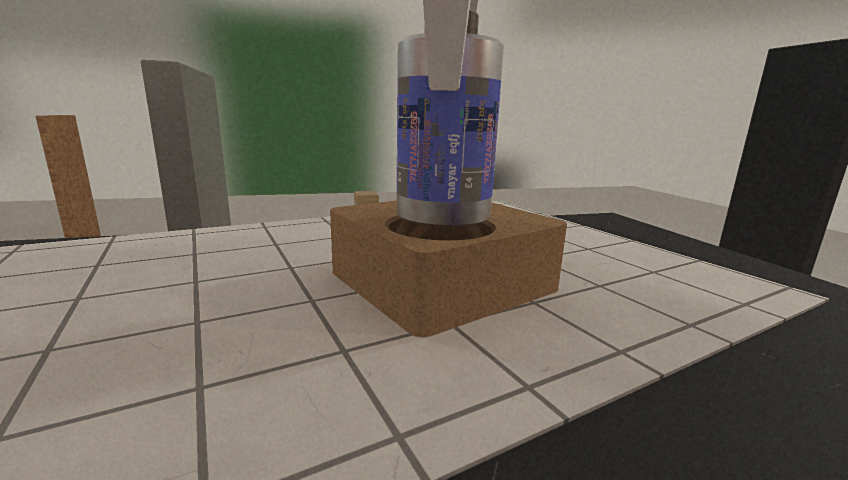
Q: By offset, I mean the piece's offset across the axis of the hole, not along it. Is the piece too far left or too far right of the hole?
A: right
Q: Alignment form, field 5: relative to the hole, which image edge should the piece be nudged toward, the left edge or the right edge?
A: Left edge
